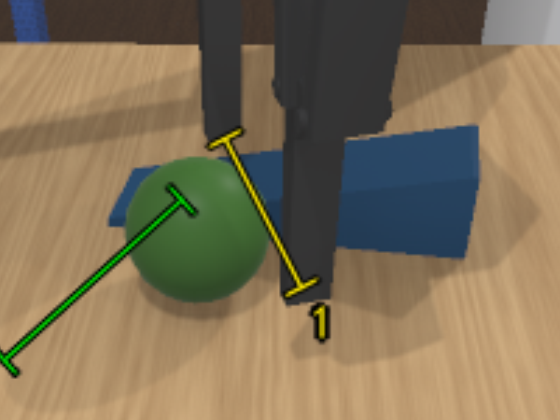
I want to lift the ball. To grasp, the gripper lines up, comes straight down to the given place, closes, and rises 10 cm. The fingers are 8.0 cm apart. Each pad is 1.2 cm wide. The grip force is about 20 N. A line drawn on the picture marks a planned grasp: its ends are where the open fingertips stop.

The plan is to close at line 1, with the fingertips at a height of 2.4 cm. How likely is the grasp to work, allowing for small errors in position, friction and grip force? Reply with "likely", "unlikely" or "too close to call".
unlikely
